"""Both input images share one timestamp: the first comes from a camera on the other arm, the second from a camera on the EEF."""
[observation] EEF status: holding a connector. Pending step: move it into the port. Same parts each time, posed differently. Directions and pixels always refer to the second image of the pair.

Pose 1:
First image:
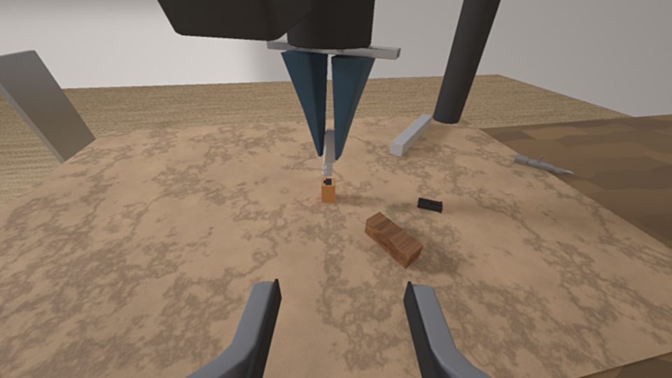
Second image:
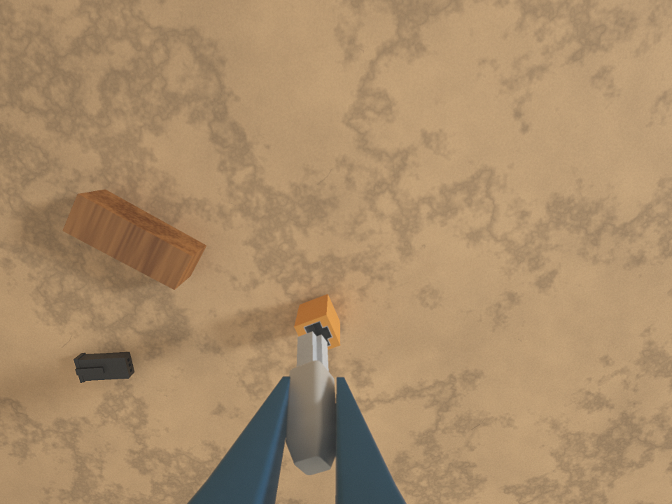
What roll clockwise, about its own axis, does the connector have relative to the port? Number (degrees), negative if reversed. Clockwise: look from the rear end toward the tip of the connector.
-3.7

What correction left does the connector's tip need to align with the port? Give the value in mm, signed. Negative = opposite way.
-1.9

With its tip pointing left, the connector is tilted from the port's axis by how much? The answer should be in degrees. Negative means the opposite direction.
5.9

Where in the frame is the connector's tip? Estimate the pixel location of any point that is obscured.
(311, 342)

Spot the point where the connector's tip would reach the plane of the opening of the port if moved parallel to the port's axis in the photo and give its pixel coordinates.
(313, 328)

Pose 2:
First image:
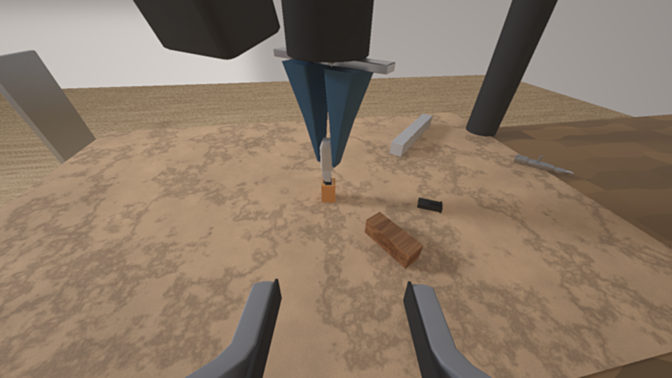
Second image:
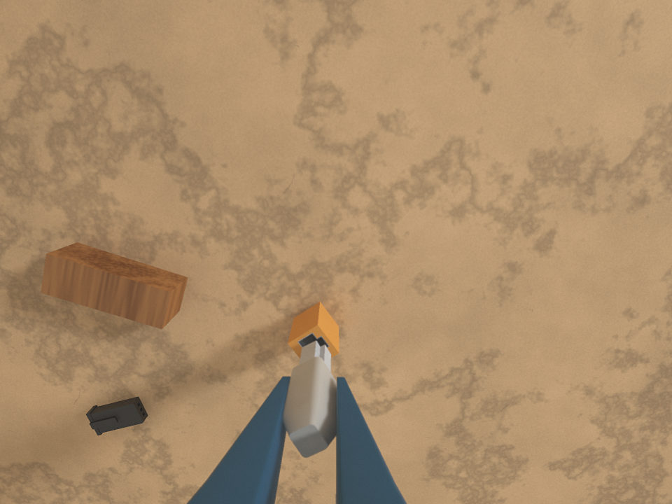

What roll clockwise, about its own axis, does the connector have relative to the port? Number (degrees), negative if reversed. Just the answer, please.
5.5

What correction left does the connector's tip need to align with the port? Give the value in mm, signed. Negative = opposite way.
1.3

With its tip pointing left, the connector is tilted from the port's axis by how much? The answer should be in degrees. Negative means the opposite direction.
0.1

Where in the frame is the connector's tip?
(316, 354)

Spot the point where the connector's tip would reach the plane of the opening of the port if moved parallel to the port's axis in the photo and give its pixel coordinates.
(316, 350)

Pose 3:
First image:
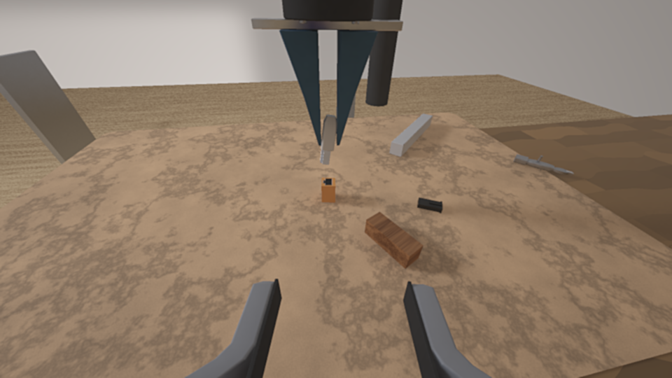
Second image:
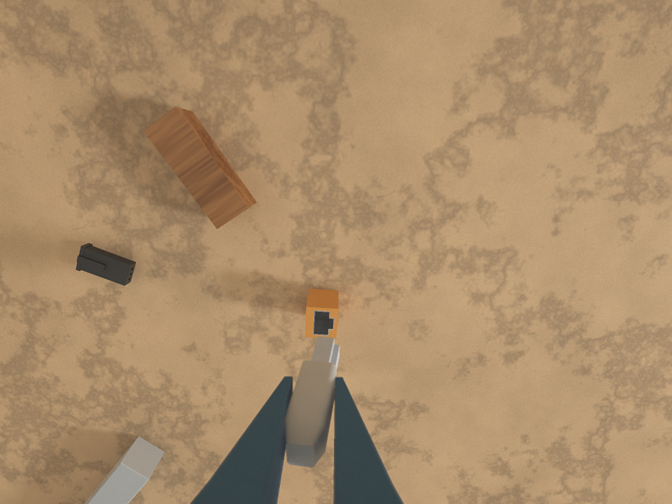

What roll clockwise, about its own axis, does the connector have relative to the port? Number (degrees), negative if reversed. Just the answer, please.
-2.8

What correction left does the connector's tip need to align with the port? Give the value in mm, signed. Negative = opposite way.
2.9

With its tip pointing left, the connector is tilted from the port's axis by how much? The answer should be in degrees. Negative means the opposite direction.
-6.9

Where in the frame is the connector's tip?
(326, 348)

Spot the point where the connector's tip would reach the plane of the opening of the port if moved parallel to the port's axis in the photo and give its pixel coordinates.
(327, 319)

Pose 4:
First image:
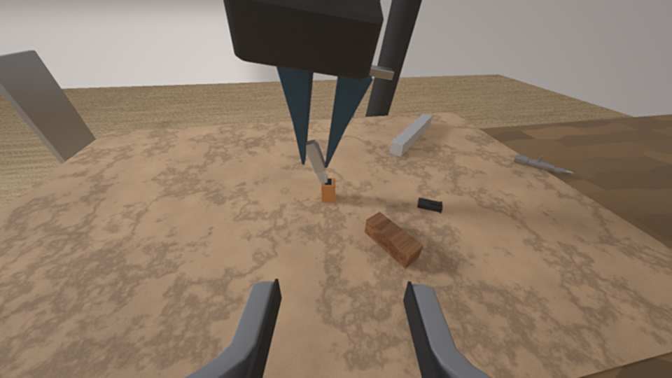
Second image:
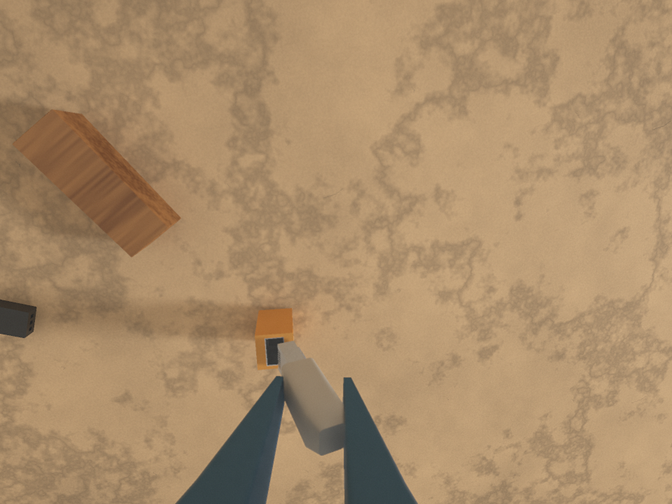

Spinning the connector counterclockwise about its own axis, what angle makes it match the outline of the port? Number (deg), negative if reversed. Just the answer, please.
1.8

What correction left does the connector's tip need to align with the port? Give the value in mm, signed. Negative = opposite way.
4.3

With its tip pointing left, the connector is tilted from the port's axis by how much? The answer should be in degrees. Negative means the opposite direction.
16.7

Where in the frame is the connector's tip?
(285, 354)

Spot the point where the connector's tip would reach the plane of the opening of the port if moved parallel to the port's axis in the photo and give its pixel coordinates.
(285, 352)
